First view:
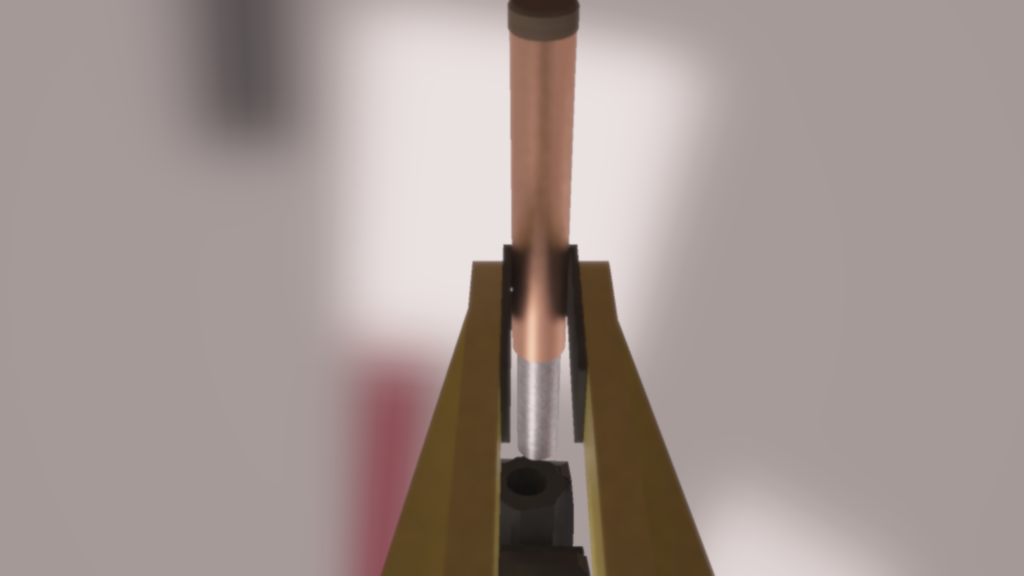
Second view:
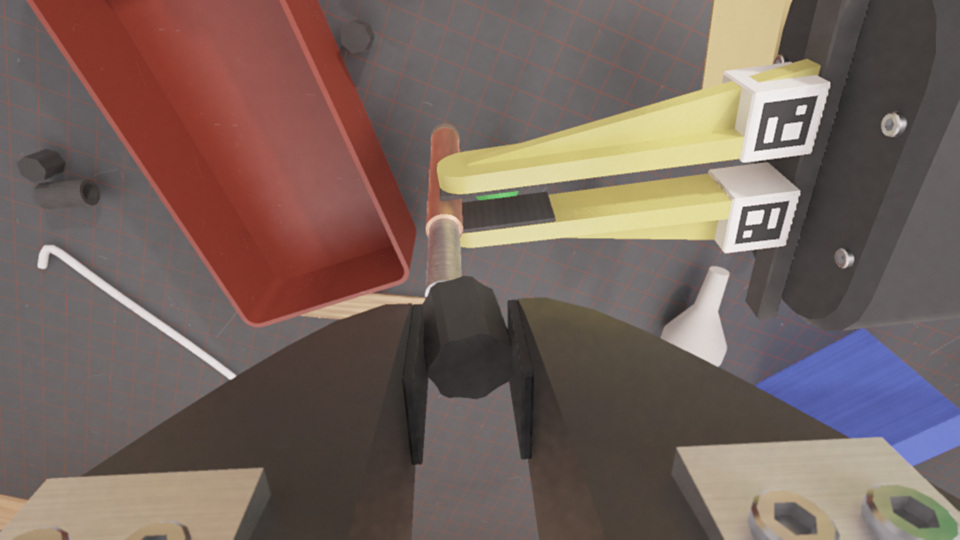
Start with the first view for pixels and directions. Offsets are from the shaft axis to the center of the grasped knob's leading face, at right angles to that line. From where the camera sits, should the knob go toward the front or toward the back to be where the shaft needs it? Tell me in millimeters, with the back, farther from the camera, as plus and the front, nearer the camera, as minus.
+3.2 mm

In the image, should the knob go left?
No

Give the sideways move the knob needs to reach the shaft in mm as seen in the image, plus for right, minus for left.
+1.9 mm

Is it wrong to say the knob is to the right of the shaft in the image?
Yes

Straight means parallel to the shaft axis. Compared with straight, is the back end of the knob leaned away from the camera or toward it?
Toward the camera

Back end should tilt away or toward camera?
away

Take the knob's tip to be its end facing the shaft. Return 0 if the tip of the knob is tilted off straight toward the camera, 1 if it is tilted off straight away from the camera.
1

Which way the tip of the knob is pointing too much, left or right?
It points too much to the right.

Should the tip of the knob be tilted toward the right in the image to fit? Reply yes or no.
no

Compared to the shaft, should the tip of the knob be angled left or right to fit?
Left.
